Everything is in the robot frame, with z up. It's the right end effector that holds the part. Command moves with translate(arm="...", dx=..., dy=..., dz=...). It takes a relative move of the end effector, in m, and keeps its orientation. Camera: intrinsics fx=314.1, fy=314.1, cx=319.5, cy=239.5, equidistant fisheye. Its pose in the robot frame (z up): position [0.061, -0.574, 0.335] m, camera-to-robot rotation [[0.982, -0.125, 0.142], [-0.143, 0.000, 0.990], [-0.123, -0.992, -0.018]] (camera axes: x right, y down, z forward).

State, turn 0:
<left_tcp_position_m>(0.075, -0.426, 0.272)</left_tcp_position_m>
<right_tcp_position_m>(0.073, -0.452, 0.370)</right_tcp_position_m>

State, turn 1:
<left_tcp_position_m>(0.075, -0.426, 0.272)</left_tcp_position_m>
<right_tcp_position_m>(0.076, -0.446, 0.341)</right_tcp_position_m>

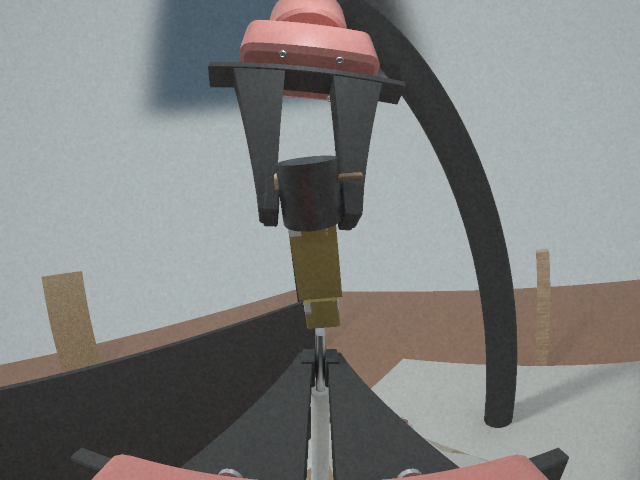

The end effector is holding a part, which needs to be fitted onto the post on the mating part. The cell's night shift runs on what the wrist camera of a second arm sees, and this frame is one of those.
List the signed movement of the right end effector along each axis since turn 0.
(0.003, 0.006, -0.029)

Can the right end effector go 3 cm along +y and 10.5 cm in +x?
translate(arm="right", dx=0.105, dy=0.030, dz=0.000)
